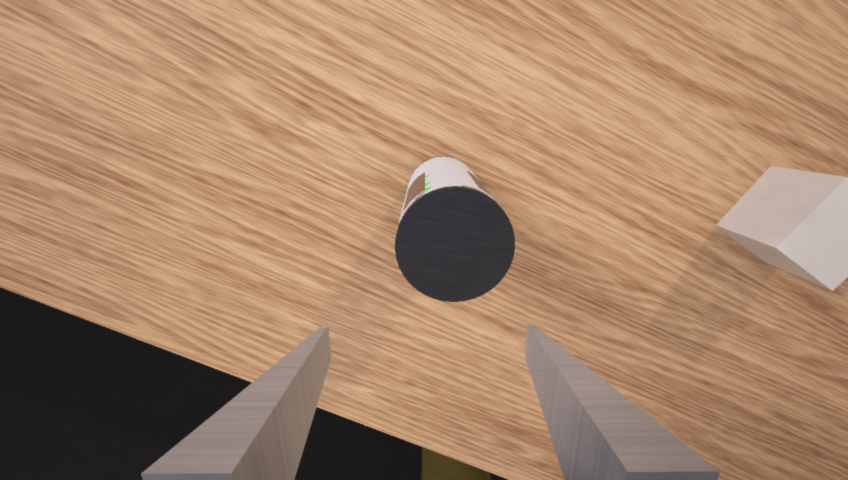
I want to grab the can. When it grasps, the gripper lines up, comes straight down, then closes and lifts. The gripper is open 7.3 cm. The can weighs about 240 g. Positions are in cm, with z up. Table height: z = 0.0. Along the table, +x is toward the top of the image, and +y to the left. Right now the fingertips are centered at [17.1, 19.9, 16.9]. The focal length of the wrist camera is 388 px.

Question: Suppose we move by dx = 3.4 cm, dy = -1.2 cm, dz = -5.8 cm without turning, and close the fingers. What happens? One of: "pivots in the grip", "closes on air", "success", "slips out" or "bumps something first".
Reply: success
